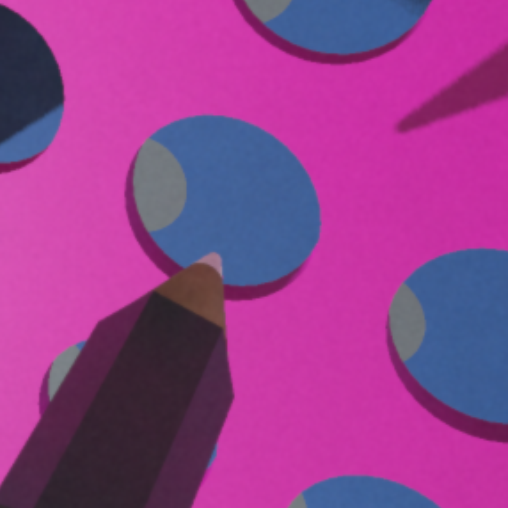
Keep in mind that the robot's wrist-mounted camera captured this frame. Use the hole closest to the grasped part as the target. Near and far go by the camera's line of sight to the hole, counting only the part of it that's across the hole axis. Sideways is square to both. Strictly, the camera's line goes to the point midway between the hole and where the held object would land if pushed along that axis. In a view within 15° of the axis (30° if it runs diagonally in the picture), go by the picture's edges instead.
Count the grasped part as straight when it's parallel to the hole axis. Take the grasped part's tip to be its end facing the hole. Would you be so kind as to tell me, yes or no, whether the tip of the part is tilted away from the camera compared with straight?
No
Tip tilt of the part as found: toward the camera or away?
As found, the tip is tilted 3° toward the camera.
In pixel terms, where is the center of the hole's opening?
[220, 208]
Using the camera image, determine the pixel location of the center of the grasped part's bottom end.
[214, 258]
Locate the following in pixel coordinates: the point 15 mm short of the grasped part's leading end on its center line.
[165, 359]
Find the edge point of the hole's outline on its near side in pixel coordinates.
[260, 127]
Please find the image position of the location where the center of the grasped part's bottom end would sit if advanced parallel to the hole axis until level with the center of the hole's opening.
[234, 217]
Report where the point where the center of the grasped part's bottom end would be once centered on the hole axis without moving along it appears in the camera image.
[199, 248]
